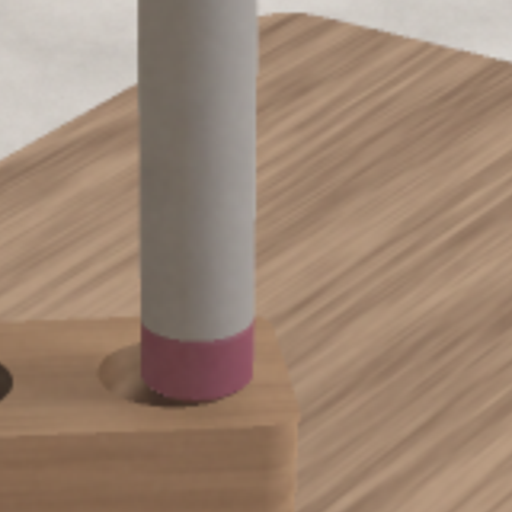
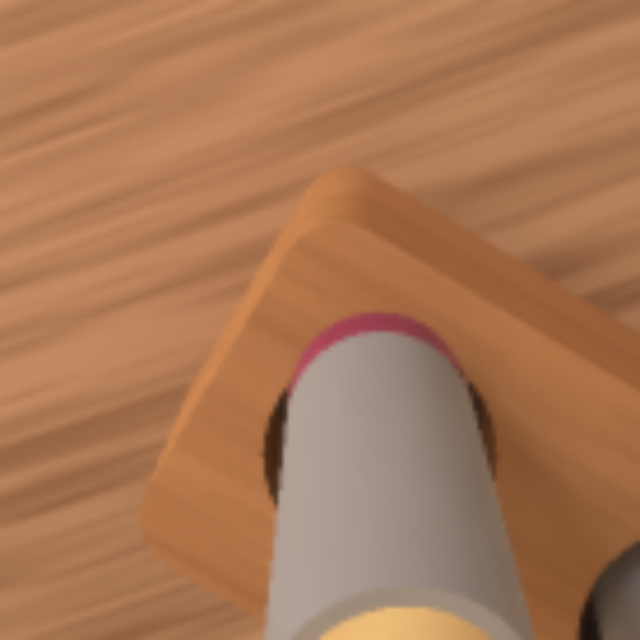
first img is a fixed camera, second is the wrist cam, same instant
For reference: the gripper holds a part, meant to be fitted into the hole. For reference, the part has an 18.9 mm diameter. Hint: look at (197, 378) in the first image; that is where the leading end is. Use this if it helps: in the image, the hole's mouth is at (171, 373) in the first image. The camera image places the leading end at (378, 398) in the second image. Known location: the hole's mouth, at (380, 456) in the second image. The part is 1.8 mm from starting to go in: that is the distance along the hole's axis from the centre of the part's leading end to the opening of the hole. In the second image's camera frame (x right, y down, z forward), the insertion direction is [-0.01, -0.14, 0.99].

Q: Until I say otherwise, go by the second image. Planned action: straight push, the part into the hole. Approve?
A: No. Shift the part 6.7 mm down in the image. Then slide it straight in.
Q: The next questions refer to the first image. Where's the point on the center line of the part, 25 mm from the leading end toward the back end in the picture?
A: (197, 242)
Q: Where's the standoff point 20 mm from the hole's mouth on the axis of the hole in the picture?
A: (174, 265)
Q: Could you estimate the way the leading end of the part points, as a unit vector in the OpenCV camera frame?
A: [0.03, 0.85, 0.53]
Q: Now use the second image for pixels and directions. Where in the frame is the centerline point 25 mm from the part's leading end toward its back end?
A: (383, 458)
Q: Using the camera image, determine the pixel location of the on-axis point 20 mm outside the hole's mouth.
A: (379, 506)
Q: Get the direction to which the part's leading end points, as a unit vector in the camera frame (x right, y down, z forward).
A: [-0.03, -0.14, 0.99]
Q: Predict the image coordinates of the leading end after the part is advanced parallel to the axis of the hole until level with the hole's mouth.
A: (378, 394)
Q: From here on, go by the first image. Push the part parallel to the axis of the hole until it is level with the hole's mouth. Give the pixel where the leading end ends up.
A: (196, 387)
